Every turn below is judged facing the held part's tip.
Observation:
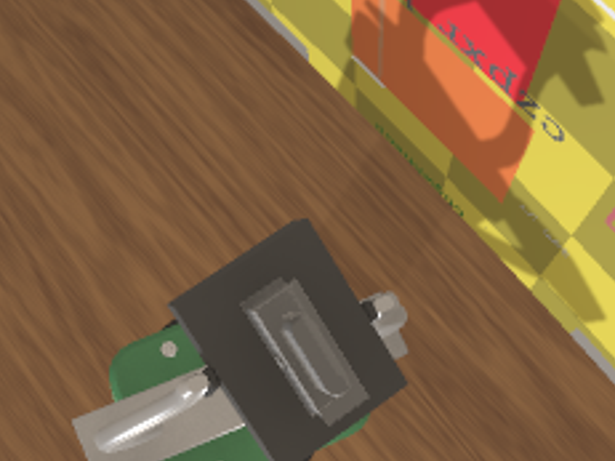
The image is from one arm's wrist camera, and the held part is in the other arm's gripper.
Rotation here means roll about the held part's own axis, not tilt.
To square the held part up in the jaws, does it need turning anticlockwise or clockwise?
clockwise
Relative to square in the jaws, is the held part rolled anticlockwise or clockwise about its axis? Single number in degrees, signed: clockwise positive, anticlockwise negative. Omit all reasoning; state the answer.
-11.8
